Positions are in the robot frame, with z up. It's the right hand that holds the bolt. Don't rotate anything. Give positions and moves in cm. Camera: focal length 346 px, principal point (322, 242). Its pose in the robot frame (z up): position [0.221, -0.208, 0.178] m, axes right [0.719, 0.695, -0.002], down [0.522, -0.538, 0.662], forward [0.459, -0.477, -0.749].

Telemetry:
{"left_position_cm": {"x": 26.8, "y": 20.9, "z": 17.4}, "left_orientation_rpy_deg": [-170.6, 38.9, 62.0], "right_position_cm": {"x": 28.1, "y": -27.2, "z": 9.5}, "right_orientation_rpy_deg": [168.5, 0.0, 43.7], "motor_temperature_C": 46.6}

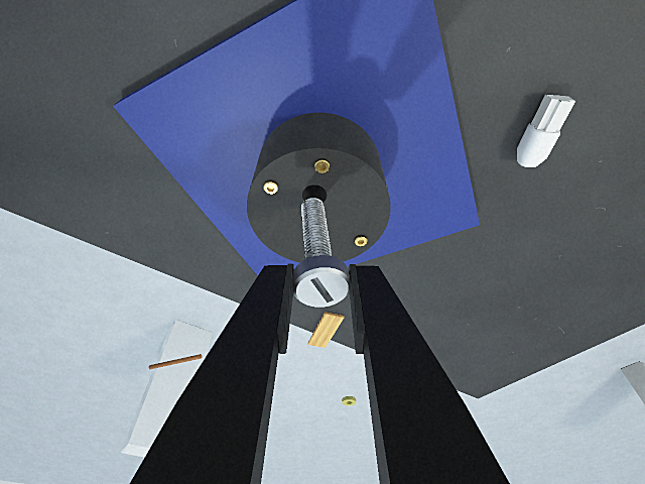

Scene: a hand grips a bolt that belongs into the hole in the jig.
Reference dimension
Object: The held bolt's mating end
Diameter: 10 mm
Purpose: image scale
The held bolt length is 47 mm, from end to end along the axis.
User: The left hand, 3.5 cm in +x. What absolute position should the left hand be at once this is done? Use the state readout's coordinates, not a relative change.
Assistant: {"x": 30.3, "y": 20.9, "z": 17.4}

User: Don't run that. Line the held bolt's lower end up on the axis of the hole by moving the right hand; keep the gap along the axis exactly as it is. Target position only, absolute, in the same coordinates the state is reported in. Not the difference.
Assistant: {"x": 28.2, "y": -27.2, "z": 9.5}
